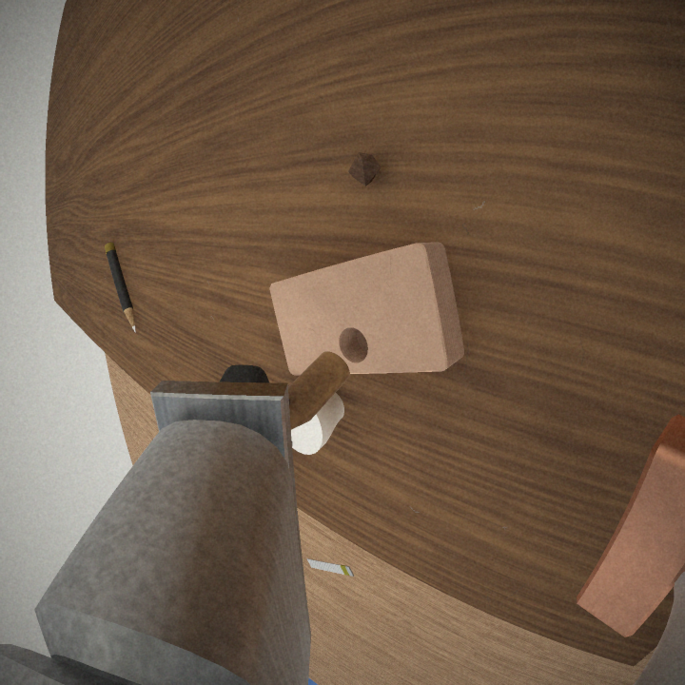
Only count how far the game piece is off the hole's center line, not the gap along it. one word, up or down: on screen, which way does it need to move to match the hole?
up
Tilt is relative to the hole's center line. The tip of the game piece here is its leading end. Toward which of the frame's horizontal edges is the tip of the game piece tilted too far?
Toward the top edge
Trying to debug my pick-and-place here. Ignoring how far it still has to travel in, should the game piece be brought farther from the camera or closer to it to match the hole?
Farther
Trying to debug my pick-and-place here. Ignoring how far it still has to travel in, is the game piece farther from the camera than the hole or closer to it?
Closer
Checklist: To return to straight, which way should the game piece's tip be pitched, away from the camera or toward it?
The tip should be pitched 11° away from the camera.
